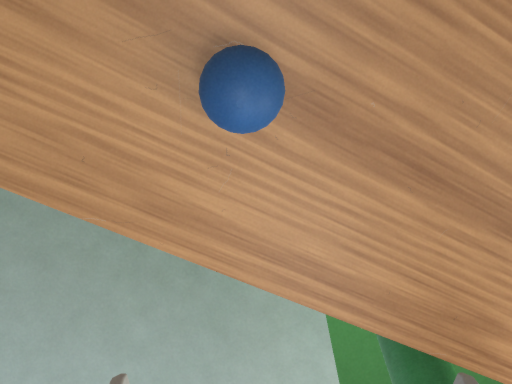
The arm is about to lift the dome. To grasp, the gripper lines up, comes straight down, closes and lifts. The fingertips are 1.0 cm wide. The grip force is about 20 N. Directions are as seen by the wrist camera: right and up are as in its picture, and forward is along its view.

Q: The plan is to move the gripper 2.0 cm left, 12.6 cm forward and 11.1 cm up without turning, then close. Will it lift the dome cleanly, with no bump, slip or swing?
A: No

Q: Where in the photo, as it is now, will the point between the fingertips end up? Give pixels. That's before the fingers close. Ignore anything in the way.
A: (240, 99)

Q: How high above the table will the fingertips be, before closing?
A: 1.8 cm
